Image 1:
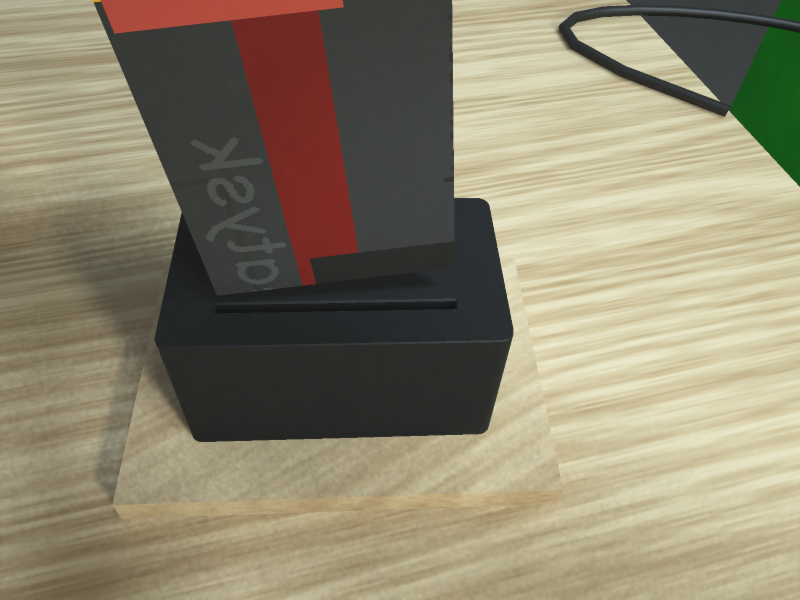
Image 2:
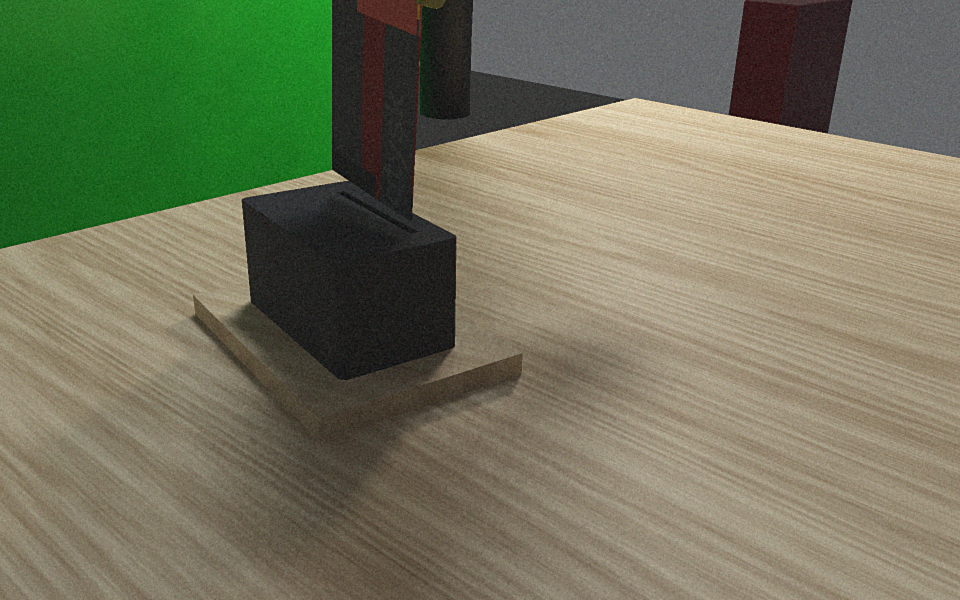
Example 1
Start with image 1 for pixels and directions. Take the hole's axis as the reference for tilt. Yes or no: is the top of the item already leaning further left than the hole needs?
yes

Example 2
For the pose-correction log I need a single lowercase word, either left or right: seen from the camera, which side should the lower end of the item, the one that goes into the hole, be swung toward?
left

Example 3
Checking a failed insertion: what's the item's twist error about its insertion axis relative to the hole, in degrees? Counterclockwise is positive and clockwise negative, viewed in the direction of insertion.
3°

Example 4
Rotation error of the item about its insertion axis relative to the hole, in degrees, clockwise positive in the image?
-3

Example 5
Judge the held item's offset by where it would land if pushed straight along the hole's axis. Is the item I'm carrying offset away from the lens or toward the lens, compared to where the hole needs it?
It's offset away from the lens.

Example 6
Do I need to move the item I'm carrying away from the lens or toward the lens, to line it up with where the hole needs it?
I need to move it toward the lens.
